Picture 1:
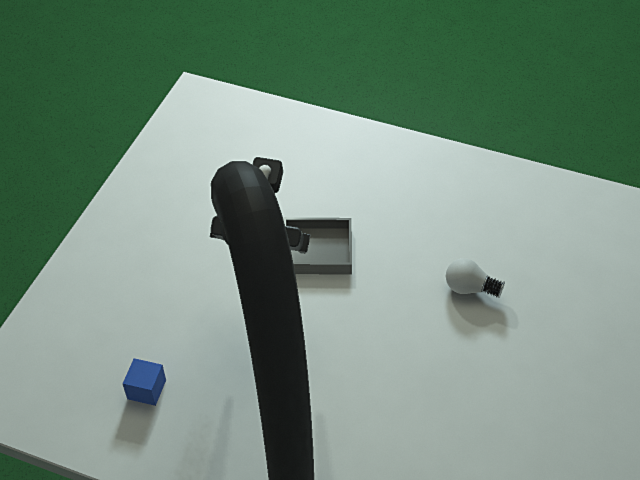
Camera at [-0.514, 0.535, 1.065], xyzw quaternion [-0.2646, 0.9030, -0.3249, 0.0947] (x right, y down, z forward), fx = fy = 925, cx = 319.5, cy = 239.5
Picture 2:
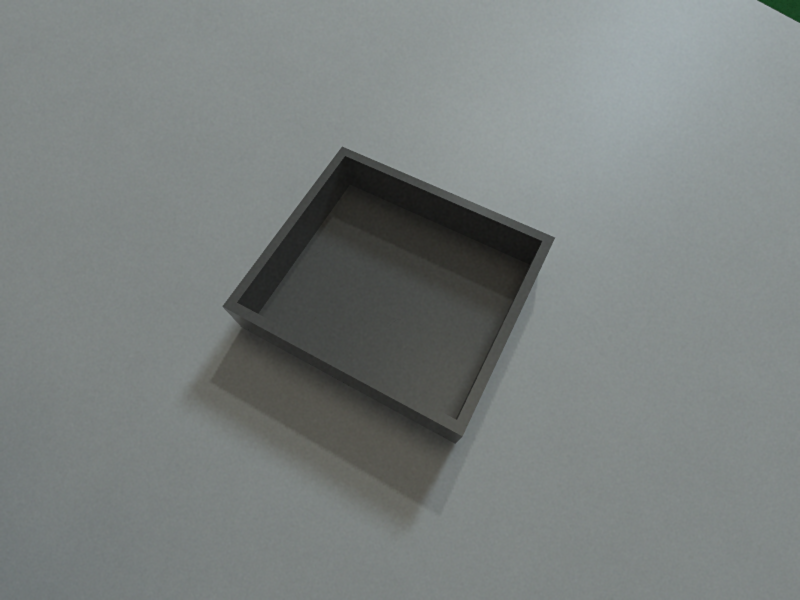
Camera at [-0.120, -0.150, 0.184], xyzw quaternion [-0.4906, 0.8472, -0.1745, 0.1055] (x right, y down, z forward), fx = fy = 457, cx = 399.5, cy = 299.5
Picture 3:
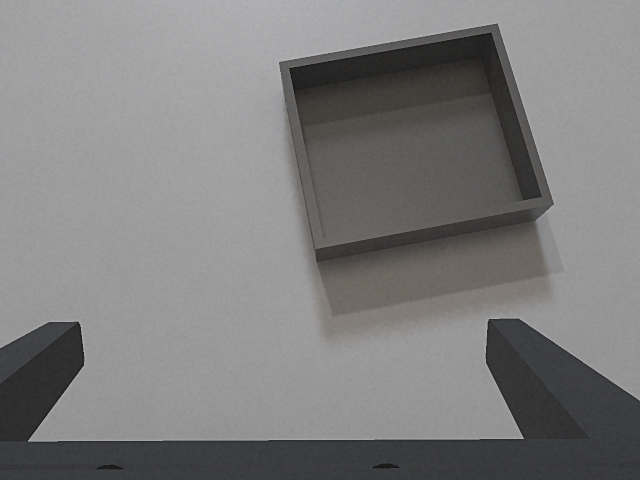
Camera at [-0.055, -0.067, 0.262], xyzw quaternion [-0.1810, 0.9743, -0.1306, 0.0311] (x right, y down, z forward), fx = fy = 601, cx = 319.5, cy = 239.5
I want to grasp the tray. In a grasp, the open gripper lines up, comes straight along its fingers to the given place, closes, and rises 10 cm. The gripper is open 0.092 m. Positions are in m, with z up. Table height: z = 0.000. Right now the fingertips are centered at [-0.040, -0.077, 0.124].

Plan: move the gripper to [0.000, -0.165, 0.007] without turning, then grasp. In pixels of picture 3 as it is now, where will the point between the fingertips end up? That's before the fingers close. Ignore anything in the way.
[293, 156]

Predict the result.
It's held firmly, and lifts cleanly.

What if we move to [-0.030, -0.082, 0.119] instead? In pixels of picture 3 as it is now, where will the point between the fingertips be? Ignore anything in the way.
[255, 307]

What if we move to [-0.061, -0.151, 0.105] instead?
[454, 130]
